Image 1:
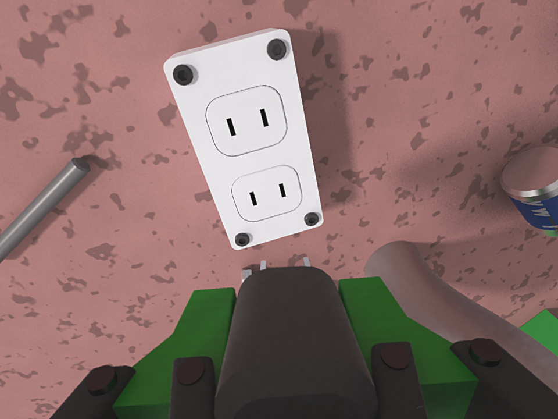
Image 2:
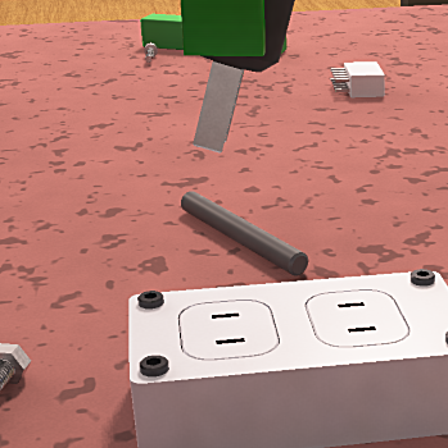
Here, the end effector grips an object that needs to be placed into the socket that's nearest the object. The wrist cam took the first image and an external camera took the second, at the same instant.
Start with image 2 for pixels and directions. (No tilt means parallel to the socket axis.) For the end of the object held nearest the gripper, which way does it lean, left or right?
right
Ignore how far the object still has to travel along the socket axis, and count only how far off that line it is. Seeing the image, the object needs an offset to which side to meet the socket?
The right
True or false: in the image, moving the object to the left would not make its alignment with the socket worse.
False
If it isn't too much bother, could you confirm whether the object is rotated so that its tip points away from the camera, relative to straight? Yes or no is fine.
No
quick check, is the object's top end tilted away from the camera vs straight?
yes
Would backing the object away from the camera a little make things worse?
Yes
